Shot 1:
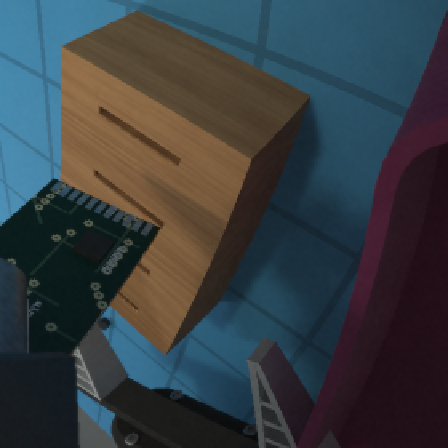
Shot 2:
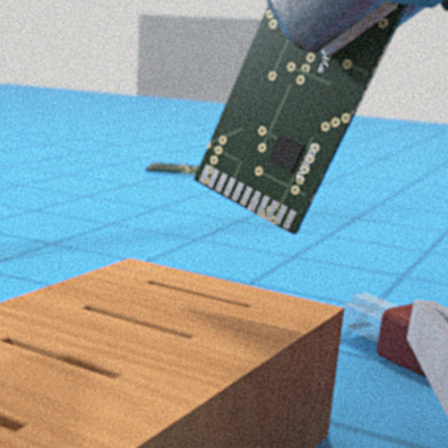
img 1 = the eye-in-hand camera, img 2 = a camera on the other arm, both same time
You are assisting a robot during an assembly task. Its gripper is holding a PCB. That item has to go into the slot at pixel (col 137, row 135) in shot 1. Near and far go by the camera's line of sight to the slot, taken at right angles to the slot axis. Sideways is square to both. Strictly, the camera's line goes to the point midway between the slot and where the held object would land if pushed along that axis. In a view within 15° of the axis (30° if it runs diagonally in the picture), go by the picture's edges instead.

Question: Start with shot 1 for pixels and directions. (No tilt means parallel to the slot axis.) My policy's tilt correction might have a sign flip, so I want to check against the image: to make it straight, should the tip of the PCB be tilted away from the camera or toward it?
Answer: The tip should be tilted toward the camera.
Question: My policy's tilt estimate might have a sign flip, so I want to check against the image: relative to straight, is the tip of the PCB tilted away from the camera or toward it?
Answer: The tip is tilted away from the camera.
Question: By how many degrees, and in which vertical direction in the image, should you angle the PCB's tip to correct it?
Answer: 9° down
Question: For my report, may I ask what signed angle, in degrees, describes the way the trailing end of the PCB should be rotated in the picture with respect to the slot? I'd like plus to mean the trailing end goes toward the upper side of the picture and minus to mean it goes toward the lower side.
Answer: +9°
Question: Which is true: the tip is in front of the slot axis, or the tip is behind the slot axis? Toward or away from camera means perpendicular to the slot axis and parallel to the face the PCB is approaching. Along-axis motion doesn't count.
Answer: in front
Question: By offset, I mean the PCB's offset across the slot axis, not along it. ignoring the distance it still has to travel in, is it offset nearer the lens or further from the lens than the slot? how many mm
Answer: nearer the lens, 4.6 mm
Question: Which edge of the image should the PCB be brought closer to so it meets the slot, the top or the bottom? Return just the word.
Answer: top
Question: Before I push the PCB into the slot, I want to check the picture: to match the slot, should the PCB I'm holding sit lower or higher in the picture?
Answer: higher
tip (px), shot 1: [105, 204]
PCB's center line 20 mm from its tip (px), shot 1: [50, 266]
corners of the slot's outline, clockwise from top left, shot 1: [99, 106], [179, 159], [177, 166], [99, 113]
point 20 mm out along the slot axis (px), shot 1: [72, 178]
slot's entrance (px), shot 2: [197, 292]
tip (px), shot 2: [243, 206]
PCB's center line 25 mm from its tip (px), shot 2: [300, 82]
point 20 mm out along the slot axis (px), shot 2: [203, 197]
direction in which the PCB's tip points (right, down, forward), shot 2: [-0.38, 0.86, 0.33]
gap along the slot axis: 19.7 mm
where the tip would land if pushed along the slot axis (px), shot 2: [235, 303]
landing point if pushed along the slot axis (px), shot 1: [168, 157]
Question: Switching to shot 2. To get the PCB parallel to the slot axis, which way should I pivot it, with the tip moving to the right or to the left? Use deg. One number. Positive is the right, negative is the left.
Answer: 20
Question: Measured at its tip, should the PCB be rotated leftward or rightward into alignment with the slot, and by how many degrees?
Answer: Rightward, 20°
